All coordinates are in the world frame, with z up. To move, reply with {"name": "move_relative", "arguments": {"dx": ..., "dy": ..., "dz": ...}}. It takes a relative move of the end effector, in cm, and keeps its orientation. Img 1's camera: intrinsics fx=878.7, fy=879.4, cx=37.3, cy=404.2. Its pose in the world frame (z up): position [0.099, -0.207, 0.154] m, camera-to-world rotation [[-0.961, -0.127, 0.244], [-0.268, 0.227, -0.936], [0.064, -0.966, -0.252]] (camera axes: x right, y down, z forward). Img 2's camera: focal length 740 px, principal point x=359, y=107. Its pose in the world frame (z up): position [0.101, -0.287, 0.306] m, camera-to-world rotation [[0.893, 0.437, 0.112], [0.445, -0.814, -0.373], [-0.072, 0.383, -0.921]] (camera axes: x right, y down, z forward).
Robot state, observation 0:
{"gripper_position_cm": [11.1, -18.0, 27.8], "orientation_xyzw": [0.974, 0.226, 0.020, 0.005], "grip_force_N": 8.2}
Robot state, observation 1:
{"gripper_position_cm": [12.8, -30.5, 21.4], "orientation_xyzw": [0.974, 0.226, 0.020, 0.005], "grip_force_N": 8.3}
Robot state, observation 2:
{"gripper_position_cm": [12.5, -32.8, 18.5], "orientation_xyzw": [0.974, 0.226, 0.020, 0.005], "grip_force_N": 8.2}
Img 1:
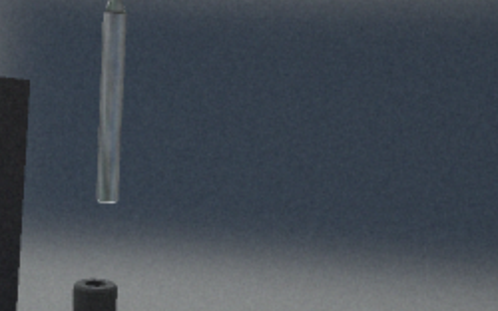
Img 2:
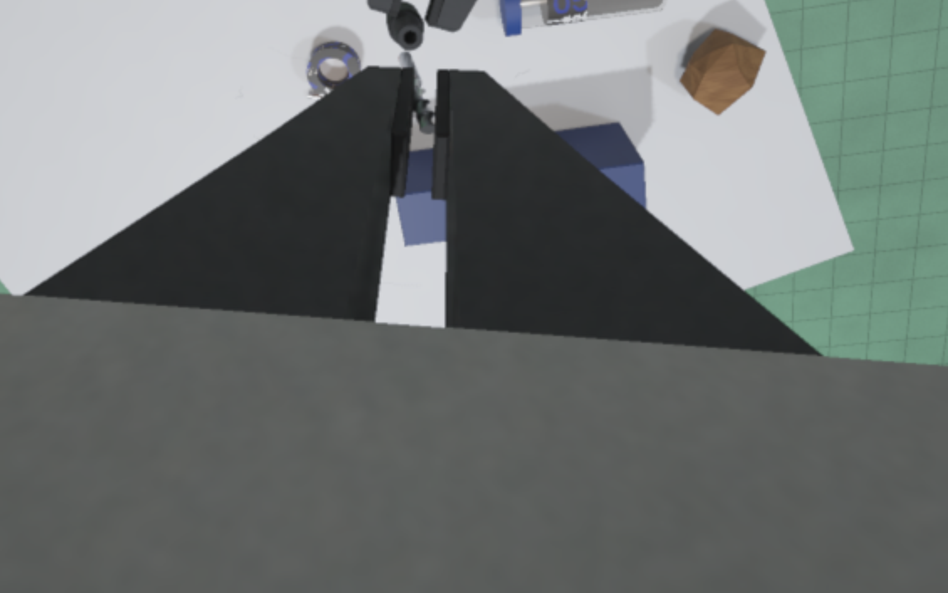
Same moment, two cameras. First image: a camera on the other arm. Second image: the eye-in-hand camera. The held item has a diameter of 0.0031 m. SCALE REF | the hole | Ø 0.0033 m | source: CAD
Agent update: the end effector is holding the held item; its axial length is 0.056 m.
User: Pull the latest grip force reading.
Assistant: 8.2 N
